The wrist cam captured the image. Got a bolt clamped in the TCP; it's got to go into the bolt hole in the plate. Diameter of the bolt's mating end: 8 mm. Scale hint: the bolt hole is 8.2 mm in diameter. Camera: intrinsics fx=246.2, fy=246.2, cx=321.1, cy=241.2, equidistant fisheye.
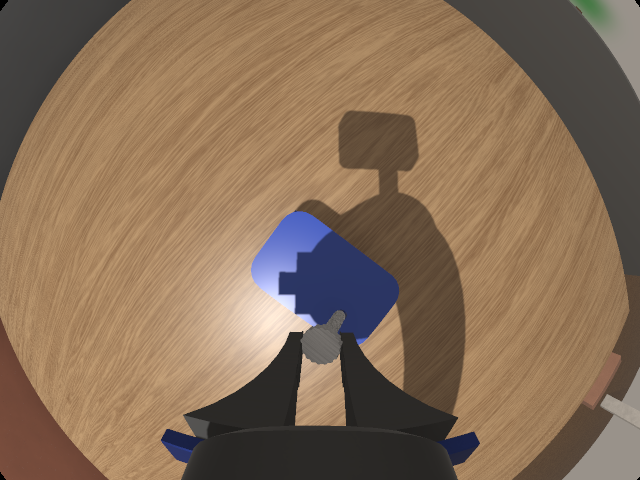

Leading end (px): [339, 315]
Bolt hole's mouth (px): [340, 315]
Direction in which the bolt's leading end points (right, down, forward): [0.25, 0.00, 0.97]
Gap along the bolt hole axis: 6.5 mm
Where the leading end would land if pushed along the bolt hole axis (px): [338, 313]
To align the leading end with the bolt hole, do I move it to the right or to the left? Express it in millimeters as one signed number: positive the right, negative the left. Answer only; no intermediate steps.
0.9
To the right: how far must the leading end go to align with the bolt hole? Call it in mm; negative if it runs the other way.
0.9
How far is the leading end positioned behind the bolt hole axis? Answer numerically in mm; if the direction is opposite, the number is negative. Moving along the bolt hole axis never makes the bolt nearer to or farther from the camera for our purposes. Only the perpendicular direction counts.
-2.1
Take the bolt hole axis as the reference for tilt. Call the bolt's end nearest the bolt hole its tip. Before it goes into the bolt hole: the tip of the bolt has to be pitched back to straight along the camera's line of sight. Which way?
Toward the lens
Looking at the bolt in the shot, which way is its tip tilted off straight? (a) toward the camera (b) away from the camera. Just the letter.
b
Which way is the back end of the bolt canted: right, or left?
It's canted left.
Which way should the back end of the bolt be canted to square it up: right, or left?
It should be canted right.
